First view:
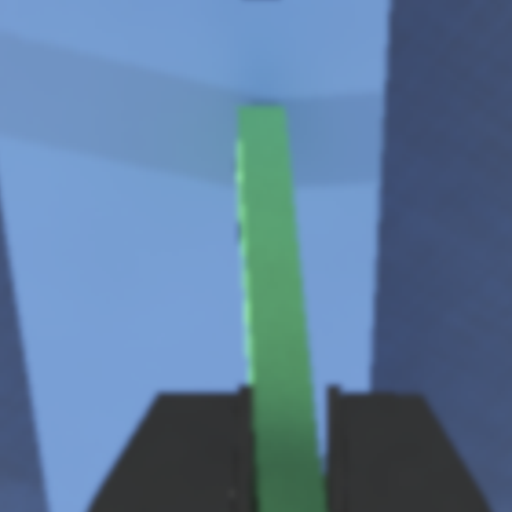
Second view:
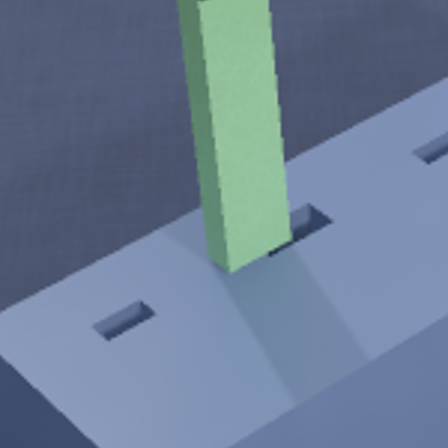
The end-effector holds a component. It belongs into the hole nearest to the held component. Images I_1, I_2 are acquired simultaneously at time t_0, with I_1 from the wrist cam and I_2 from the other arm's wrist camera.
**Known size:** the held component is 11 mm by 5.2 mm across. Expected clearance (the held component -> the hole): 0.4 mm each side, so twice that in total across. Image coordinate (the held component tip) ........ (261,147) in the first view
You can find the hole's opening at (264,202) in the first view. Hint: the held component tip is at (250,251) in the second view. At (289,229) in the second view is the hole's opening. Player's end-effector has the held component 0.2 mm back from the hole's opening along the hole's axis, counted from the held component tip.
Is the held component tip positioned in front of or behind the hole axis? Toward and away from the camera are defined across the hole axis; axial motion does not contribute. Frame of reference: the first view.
In front
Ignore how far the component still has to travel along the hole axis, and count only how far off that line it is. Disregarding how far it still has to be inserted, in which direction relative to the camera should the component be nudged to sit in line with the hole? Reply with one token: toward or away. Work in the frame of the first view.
away
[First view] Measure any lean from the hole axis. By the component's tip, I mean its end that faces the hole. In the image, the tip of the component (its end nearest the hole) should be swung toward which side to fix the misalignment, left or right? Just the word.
right
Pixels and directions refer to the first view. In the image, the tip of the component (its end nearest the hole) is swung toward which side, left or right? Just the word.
left
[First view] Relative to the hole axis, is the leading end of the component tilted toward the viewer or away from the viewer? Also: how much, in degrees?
0.0°
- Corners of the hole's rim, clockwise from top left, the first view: (236,158), (290,157), (290,244), (238,245)
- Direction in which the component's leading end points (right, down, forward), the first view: [-0.07, -0.68, 0.72]
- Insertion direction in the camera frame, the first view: [-0.05, -0.69, 0.73]
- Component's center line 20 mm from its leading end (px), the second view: (238,138)
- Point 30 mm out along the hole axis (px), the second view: (277,61)
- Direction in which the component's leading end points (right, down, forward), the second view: [0.03, 0.84, 0.53]
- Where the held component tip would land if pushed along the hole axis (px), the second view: (250,252)
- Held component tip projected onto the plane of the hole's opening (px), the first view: (261,146)
